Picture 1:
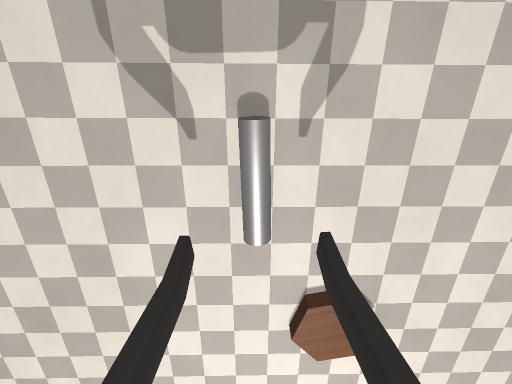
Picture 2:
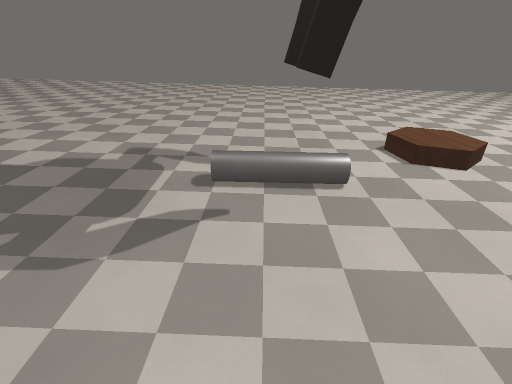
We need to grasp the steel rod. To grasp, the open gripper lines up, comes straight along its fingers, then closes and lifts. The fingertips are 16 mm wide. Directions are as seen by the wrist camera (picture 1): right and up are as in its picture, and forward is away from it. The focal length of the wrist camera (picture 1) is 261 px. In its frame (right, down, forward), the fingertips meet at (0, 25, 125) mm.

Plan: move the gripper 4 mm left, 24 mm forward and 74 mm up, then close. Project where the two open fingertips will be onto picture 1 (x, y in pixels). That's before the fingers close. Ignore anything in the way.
(195, 109) and (300, 106)

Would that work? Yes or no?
No

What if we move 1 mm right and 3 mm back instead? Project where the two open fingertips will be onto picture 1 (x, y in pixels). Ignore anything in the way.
(192, 248) and (320, 244)

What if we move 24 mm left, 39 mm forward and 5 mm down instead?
(168, 241) and (264, 238)
